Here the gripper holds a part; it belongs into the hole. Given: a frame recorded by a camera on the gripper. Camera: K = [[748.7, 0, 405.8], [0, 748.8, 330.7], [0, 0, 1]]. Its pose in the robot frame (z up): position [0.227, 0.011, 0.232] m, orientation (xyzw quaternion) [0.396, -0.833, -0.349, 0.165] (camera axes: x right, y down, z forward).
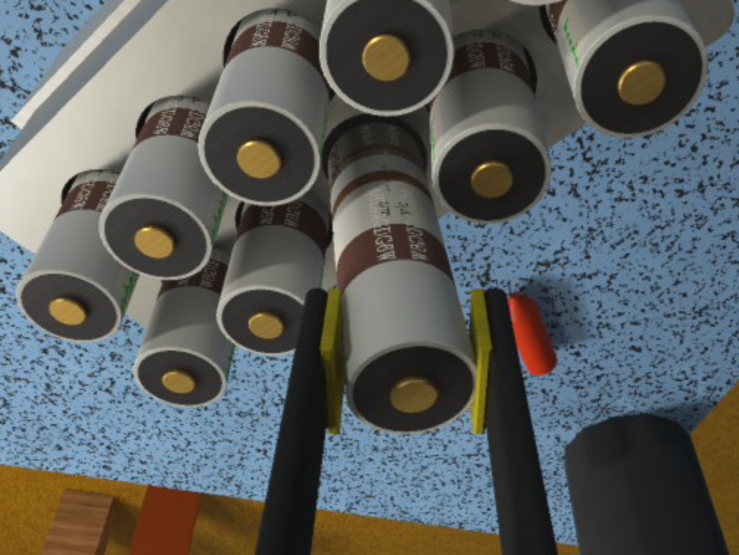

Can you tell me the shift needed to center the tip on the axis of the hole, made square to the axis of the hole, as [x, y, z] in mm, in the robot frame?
[0.2, 0.0, 0.0]
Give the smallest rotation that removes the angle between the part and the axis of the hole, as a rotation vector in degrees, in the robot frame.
[-7, 2, 0]
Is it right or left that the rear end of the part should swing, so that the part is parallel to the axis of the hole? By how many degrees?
6° left
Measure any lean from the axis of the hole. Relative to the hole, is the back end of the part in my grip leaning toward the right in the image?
Yes
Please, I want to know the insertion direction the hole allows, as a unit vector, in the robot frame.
[0.00, 0.00, -1.00]
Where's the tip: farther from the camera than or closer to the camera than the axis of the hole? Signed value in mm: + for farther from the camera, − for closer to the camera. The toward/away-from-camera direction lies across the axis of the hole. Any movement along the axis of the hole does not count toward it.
0.1
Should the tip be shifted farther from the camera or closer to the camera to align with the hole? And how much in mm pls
0.1 mm closer
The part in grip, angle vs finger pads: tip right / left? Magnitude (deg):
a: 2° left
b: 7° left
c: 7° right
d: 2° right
b
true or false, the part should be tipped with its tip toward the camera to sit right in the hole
true
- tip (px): (375, 165)
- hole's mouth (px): (374, 161)
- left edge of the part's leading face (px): (328, 164)
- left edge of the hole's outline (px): (321, 157)
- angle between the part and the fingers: 9°
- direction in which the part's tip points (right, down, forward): [-0.12, -0.66, 0.74]
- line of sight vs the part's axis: 30°
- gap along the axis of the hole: 1.4 mm
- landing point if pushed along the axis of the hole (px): (375, 161)
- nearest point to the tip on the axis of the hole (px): (374, 164)
